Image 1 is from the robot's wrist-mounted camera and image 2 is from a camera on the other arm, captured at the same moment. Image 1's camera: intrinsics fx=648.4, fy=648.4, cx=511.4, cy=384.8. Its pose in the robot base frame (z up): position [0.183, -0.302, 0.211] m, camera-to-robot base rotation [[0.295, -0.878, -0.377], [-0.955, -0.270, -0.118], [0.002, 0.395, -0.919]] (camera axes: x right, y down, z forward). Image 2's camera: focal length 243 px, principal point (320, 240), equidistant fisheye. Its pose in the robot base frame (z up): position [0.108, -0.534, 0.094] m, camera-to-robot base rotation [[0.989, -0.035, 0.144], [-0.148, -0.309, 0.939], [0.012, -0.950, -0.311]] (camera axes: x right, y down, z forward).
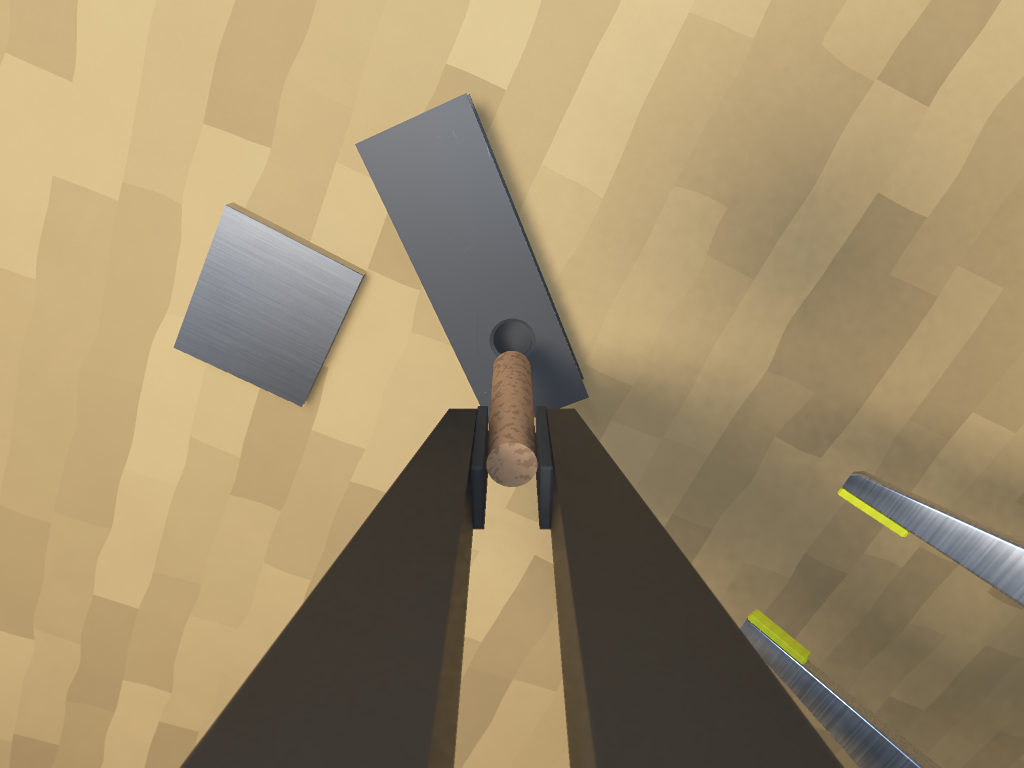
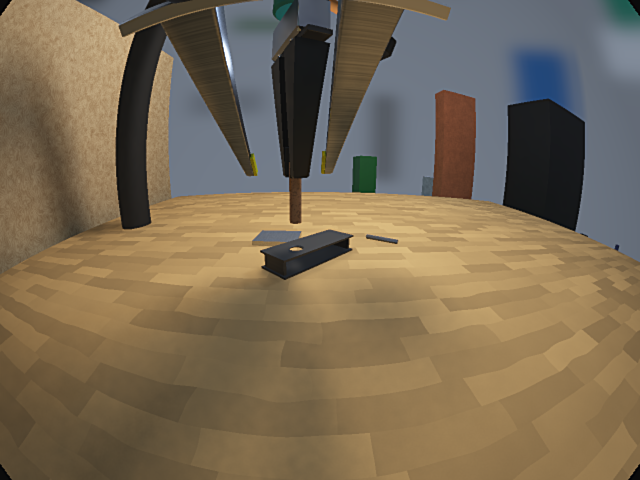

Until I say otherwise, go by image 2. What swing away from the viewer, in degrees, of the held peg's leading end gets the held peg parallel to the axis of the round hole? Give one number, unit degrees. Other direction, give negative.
0
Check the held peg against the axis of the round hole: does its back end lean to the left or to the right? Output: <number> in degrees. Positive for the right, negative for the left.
0
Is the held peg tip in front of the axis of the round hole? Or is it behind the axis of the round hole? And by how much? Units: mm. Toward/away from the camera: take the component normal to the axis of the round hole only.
0 mm
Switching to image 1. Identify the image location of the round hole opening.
(512, 340)
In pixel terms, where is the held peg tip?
(511, 368)
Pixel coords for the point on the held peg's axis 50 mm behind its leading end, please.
(511, 456)
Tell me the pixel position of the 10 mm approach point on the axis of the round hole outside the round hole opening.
(512, 351)
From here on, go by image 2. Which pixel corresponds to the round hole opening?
(296, 247)
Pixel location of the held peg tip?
(295, 222)
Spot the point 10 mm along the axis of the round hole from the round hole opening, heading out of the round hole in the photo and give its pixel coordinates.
(295, 237)
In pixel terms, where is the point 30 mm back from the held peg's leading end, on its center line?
(295, 189)
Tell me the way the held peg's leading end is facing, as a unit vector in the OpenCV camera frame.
[-0.01, 0.95, 0.31]
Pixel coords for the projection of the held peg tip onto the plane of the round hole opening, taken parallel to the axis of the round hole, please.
(296, 247)
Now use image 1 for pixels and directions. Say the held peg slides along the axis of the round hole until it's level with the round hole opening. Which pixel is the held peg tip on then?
(511, 340)
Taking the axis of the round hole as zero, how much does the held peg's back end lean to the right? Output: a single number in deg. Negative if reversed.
0
